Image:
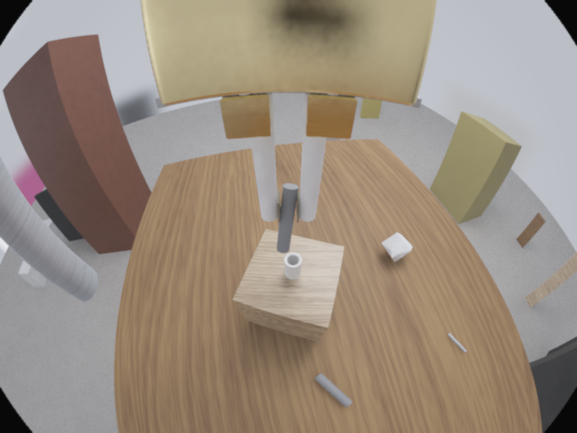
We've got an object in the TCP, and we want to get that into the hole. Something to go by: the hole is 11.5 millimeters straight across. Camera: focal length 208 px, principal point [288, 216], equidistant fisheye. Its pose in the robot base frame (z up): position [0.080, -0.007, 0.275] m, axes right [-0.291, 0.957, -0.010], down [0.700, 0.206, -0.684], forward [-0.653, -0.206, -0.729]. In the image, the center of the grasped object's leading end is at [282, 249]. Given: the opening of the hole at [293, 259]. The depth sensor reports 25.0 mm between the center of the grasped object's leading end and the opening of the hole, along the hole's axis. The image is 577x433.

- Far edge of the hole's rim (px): [292, 254]
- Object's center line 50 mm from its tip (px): [289, 193]
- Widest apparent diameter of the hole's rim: 12 px
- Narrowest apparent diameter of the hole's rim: 10 px
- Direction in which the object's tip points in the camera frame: [-0.11, 0.86, 0.50]
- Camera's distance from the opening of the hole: 19.5 cm
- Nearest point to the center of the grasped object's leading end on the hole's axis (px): [293, 244]
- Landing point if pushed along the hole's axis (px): [283, 264]
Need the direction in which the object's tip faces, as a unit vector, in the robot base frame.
[0.31, -0.03, -0.95]
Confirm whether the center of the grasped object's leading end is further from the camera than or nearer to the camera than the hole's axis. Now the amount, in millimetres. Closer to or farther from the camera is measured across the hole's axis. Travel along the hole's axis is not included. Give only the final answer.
Nearer, 5 mm
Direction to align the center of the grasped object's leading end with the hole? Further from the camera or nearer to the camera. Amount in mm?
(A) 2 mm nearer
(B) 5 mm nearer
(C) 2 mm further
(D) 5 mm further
D
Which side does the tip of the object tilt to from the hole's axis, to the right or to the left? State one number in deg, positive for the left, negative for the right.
7
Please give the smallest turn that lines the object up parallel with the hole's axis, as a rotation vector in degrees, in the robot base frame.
[2, 18, 0]
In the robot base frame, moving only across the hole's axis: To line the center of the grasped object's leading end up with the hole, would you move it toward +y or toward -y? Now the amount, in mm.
+y, 7 mm
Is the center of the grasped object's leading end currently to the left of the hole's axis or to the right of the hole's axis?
Left
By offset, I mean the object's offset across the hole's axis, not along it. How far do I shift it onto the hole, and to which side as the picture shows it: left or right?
9 mm to the right
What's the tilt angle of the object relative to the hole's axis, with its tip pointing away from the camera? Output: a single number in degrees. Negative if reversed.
-16
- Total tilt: 18 deg
